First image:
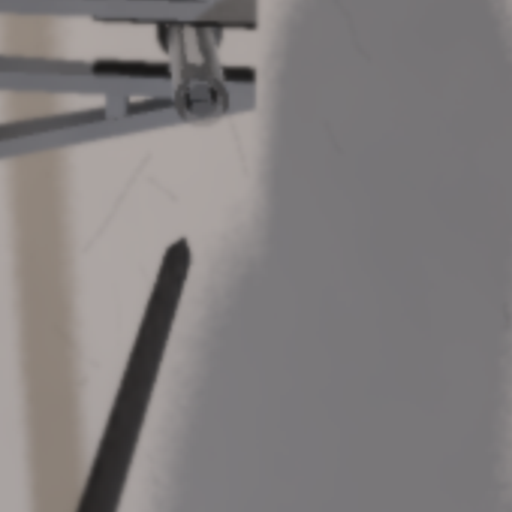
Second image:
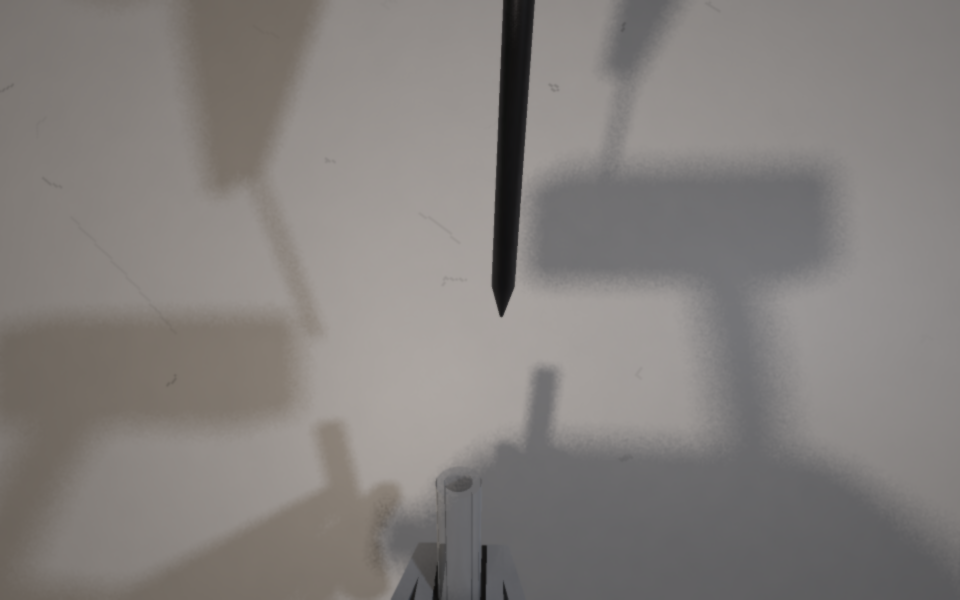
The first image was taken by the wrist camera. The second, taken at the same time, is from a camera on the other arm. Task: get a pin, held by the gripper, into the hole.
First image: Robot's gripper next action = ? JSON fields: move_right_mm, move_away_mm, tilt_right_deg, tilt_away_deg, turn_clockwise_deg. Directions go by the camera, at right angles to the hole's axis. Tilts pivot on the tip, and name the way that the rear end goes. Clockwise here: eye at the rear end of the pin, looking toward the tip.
{"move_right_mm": 3.9, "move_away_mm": -4.9, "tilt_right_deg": 11, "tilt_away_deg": 0, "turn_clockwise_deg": 0}
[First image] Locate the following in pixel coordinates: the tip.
[184, 238]
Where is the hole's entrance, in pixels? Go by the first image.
[201, 100]
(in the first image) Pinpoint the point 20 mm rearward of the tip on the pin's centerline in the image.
[149, 345]
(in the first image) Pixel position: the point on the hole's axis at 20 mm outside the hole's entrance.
[212, 164]
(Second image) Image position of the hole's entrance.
[458, 481]
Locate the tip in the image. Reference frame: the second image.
[501, 316]
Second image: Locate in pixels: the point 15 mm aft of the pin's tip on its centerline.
[508, 184]
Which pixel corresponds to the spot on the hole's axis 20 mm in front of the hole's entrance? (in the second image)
[457, 350]
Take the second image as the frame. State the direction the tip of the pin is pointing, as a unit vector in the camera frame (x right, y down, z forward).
[-0.03, 0.89, 0.46]
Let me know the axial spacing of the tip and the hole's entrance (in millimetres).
25.7
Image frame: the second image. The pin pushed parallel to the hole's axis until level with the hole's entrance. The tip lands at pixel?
[497, 499]
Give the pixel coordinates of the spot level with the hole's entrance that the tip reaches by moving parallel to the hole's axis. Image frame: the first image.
[174, 143]
